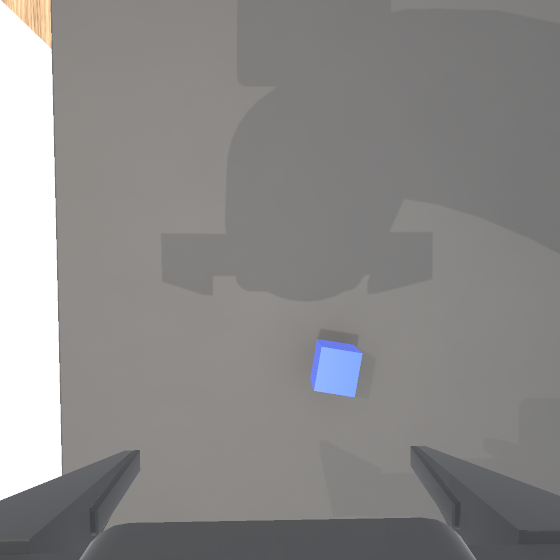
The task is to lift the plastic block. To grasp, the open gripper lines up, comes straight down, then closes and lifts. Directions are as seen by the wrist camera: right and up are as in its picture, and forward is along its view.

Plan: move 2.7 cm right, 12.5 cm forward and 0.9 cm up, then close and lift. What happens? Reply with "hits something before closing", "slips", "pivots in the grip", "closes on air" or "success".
success

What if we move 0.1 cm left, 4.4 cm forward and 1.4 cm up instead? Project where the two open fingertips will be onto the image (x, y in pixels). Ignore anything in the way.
[176, 377] and [372, 375]

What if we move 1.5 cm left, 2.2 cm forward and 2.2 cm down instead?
[121, 492] and [349, 488]

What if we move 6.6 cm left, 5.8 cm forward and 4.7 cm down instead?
[45, 502] and [226, 498]

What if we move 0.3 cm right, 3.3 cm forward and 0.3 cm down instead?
[179, 428] and [389, 425]
